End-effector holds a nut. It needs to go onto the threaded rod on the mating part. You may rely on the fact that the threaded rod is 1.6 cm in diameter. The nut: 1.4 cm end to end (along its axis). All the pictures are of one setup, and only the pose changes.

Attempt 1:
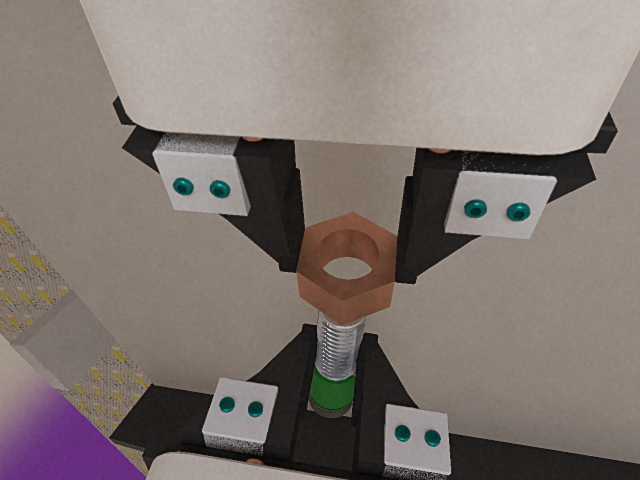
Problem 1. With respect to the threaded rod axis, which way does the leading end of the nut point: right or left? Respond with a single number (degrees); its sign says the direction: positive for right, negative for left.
3.5
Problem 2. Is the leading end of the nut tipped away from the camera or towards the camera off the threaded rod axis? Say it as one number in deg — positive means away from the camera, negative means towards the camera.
5.7
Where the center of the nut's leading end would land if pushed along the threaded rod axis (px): (343, 306)

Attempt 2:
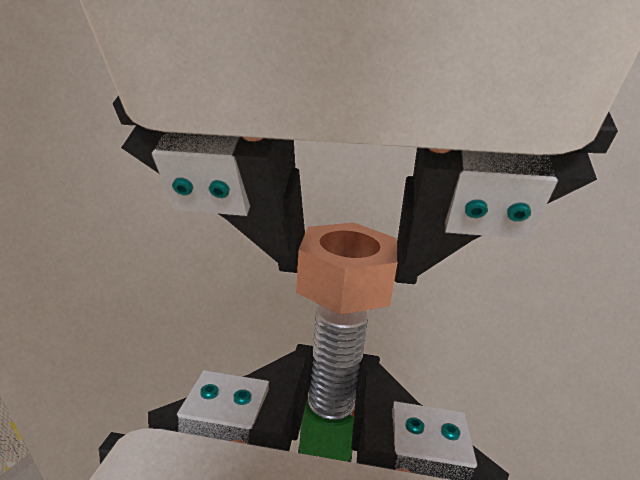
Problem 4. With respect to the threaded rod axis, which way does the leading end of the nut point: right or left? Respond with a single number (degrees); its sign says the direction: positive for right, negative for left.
0.2
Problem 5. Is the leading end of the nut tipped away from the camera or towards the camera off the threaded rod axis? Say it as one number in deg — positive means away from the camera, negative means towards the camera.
-0.1
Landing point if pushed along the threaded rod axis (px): (341, 310)

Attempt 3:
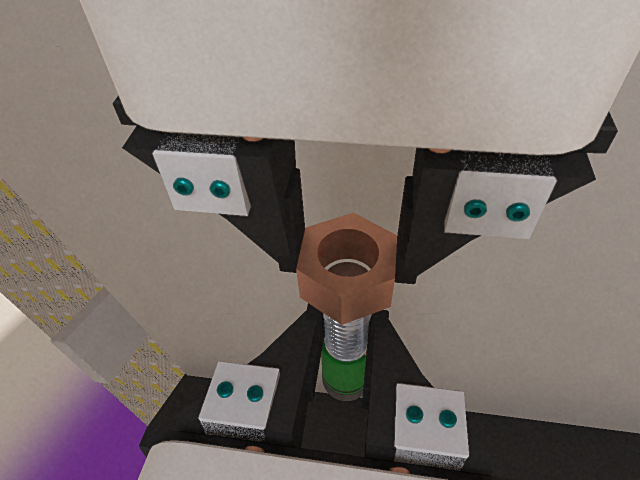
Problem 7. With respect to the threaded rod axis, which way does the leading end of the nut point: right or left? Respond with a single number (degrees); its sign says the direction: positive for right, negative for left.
0.0
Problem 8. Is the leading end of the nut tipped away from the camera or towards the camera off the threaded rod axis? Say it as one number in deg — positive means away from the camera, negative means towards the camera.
0.0
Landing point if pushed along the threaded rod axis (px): (347, 281)

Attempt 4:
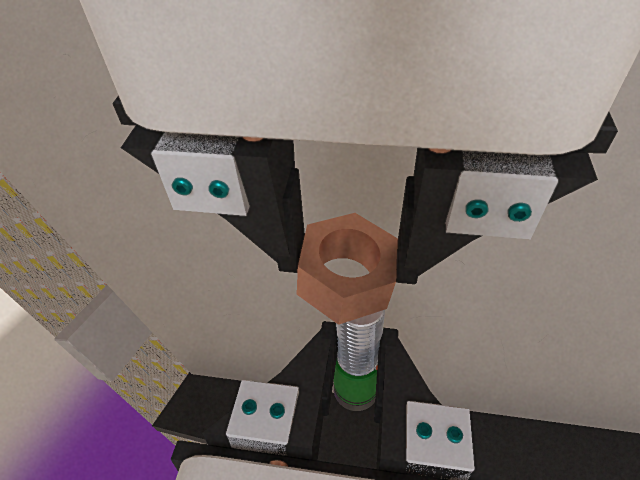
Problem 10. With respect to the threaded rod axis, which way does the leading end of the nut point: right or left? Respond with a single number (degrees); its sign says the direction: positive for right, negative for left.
-5.9
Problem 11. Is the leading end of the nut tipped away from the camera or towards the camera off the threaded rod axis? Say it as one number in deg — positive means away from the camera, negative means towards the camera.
0.1
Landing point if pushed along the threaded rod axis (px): (344, 305)

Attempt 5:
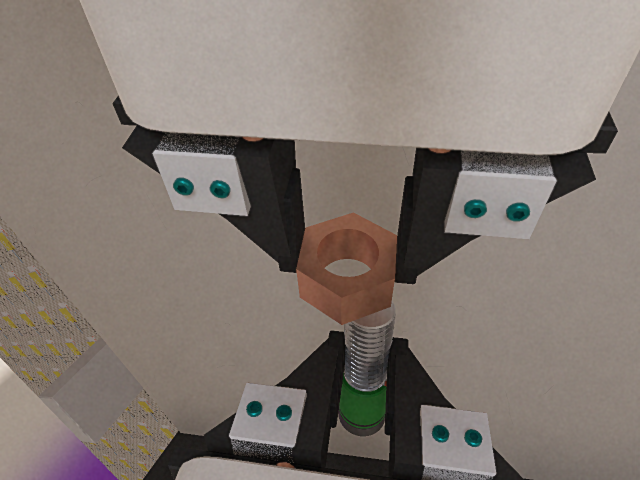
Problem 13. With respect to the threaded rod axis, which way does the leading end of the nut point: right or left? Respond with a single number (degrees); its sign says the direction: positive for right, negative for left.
0.1
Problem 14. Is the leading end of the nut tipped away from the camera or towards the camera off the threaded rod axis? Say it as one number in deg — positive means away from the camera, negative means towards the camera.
7.1
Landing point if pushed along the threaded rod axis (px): (346, 305)

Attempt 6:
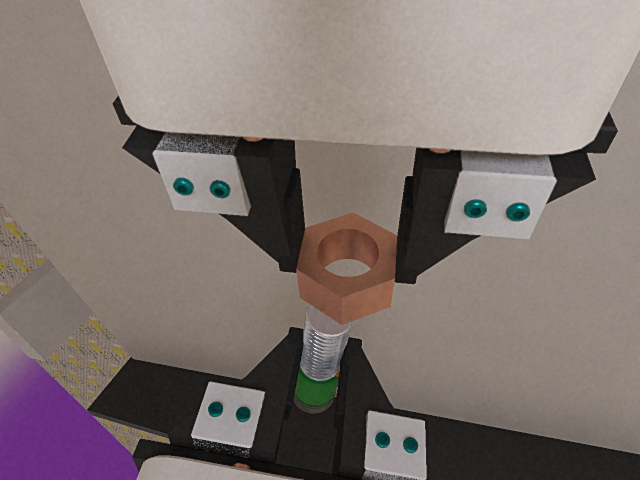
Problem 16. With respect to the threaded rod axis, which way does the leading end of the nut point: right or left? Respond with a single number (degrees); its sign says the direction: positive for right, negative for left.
7.6
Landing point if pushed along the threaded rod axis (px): (338, 315)

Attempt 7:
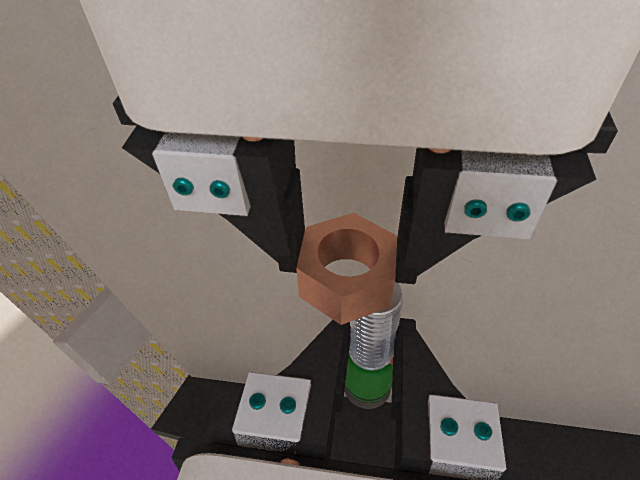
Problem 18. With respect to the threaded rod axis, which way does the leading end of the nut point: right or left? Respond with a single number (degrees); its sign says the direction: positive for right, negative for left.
-1.1
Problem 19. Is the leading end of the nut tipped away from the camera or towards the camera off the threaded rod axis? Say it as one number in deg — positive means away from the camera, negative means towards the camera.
-0.6
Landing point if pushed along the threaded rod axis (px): (346, 285)

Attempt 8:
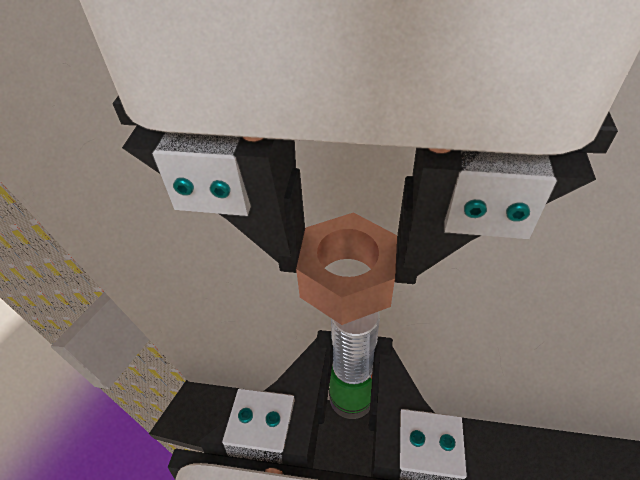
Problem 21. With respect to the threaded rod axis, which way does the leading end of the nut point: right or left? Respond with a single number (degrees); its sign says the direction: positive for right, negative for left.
0.1
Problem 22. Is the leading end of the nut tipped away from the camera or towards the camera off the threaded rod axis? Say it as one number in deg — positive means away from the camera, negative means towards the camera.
0.3
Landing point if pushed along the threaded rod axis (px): (346, 313)
